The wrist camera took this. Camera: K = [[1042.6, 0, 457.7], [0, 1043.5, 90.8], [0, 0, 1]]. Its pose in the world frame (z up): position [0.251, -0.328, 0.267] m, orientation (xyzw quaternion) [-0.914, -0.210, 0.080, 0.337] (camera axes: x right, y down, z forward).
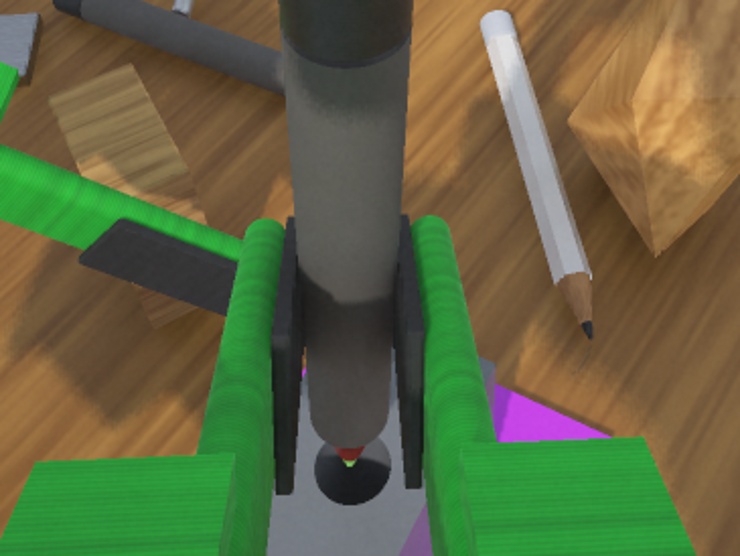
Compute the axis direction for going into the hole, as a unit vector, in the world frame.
[0.00, 0.00, -1.00]

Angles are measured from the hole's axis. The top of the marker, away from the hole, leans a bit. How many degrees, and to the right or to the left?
4° to the right

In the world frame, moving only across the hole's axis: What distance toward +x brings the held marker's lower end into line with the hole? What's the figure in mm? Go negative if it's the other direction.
0.3
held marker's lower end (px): (349, 463)
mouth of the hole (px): (352, 466)
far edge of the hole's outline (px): (344, 430)
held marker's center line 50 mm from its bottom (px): (348, 325)
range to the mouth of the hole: 19.6 cm
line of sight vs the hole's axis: 21°
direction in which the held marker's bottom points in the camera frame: [-0.08, 0.65, 0.76]
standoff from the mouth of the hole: 1.6 mm
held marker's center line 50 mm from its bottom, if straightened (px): (319, 326)
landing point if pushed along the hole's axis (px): (350, 466)
